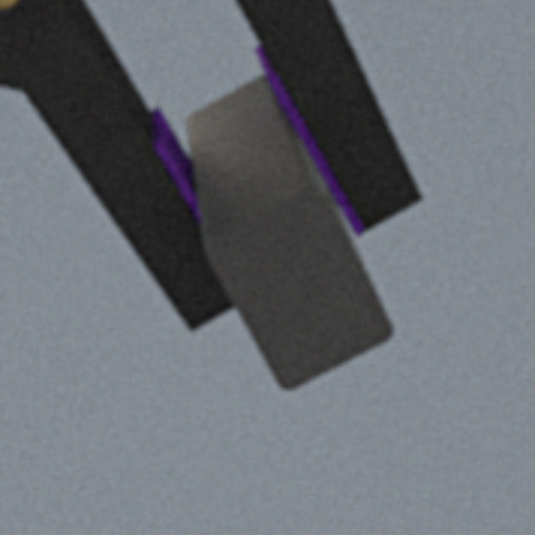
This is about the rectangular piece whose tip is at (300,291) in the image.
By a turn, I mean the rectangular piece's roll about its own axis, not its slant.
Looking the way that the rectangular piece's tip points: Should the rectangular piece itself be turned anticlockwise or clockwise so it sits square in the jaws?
Clockwise
